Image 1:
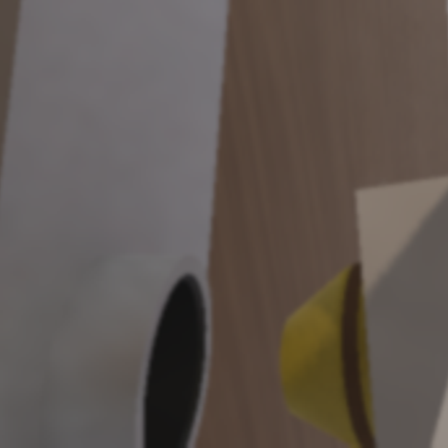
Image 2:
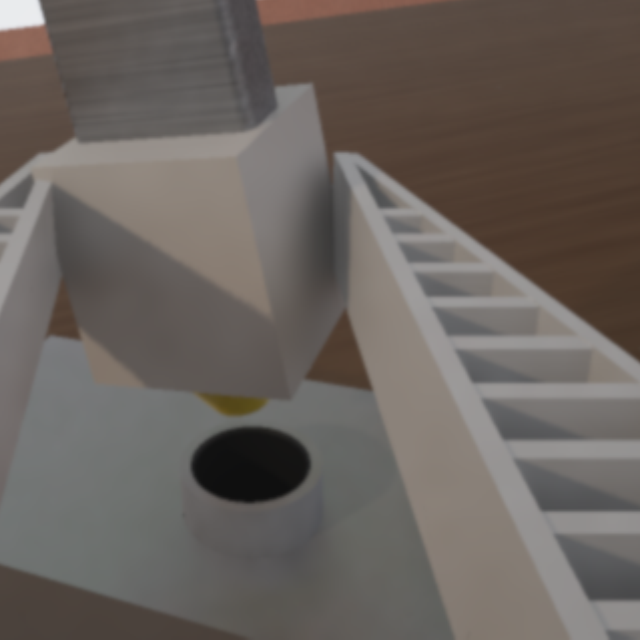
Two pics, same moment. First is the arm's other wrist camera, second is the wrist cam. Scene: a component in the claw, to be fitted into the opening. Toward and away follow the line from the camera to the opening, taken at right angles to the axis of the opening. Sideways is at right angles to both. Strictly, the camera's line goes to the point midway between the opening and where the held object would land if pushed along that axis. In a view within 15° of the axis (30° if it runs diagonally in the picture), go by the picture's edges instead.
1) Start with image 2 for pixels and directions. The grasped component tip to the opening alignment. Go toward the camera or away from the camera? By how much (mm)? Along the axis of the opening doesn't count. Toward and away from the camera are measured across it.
0.6 mm toward
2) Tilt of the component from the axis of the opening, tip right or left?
right
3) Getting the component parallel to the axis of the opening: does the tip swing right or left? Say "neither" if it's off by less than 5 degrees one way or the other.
left
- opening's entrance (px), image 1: x=177, y=375
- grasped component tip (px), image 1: x=293, y=364
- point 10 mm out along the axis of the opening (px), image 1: x=279, y=374
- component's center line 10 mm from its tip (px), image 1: x=393, y=349
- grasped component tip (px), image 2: x=242, y=398
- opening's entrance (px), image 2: x=250, y=462
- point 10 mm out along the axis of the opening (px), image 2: x=247, y=407
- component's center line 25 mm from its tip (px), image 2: x=206, y=253
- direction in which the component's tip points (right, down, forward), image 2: [0.22, 0.92, 0.31]
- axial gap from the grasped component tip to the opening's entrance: 11.3 mm
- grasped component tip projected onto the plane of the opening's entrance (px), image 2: x=245, y=460
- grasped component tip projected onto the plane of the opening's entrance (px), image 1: x=178, y=365
